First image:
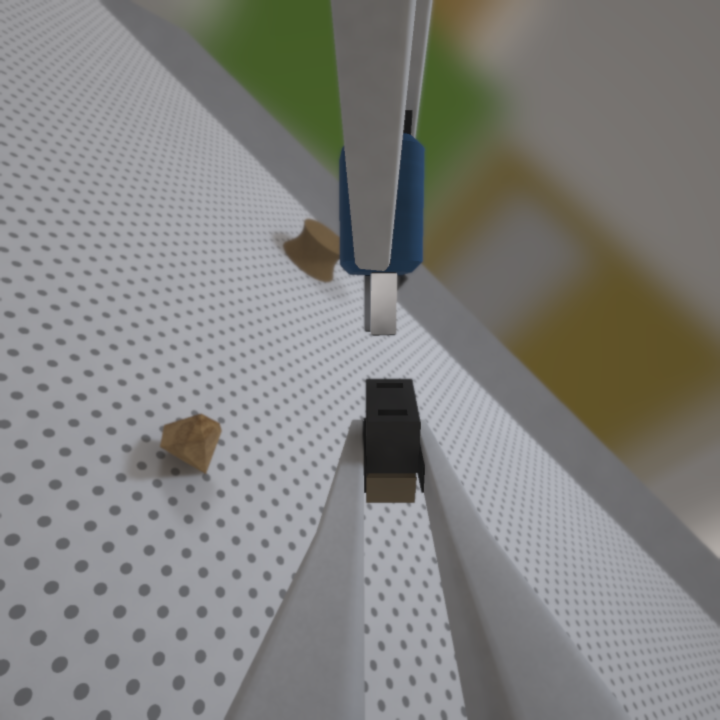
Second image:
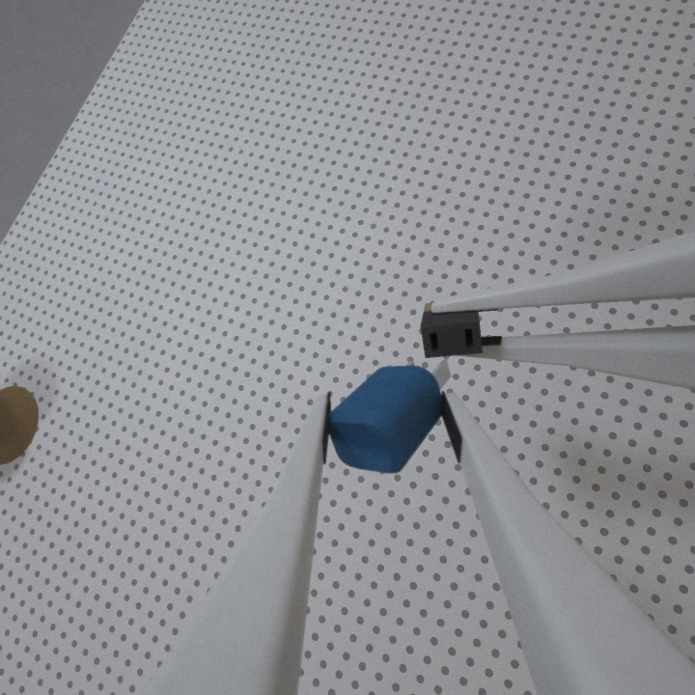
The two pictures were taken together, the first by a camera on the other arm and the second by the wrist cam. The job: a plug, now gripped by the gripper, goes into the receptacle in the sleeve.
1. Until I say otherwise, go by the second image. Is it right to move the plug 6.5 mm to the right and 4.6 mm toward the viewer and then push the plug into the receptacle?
Not yet. Tilt the plug's rear end 20° to the right and 4° toward the viewer, pivoting on its tip. Turn it 7° clockwise, as seen from its rear end. Then make that move, and slide it straight in.
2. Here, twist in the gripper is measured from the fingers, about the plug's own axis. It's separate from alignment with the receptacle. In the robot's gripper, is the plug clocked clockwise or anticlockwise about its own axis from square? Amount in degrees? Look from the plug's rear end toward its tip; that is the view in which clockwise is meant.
20° anticlockwise
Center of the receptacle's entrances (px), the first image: (391, 398)
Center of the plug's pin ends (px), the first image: (379, 333)
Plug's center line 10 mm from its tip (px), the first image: (379, 294)
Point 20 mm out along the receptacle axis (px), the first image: (393, 329)
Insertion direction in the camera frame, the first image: [0.00, 0.88, 0.48]
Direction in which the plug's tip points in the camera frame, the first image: [0.00, 0.99, 0.14]
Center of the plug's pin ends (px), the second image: (430, 368)
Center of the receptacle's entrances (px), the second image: (451, 340)
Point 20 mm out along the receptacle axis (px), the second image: (450, 363)
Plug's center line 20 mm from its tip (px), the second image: (404, 397)
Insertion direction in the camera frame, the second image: [0.23, -0.41, 0.89]
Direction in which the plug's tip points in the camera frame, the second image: [0.55, -0.41, 0.73]
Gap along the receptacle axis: 15.5 mm
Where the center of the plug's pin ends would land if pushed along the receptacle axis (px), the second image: (432, 349)
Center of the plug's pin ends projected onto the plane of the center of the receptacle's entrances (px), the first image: (378, 383)
